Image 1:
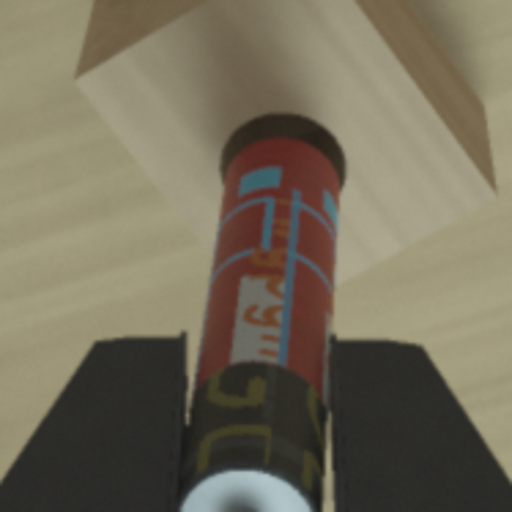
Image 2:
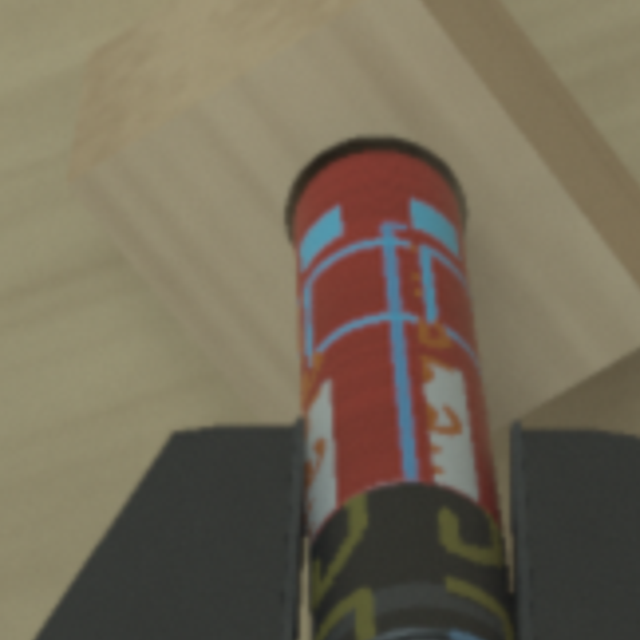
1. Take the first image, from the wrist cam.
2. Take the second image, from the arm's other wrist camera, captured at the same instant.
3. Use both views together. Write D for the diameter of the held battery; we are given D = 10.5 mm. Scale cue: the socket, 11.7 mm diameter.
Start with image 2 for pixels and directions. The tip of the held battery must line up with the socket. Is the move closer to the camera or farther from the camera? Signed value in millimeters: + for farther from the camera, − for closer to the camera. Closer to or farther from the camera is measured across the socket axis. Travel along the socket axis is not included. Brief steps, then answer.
Image 2: tip at (376, 220), socket at (376, 215)
Image 1: tip at (282, 186), socket at (283, 168)
Let g be the gap along the axis, d the offset away from image 2's camera, and s the offset to the right in image 2
s ≈ 0.0 mm
In image 2 it looks 0.3 mm out along the axis: 0.53 g + 0.85 d = 0.3
In image 1 it looks 1.6 mm out along the axis: 0.52 g - 0.85 d + 0.05 s = 1.6
Solving: g = 1.8 mm, d = -0.8 mm
Answer: 0.8
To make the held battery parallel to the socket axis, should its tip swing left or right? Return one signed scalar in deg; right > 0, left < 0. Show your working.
Tip at (376, 220)
30 mm back along its center line: (404, 532)
If it were straight, that would be at (386, 532)
The difference has a component of 18.0 px right
At about 18.79 px/mm, that's 18.0 / 18.79 = 1.0 mm
Its back end leans asin(1.0 / 30) = 2° that way, so its tip points left
Answer: 2
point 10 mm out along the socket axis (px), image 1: (280, 229)
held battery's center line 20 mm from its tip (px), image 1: (268, 318)
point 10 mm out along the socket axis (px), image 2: (378, 306)
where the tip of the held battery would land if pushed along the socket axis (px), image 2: (376, 205)
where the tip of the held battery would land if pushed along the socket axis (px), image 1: (282, 175)
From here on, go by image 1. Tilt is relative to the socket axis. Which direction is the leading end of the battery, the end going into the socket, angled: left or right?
right
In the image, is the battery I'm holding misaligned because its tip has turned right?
Yes
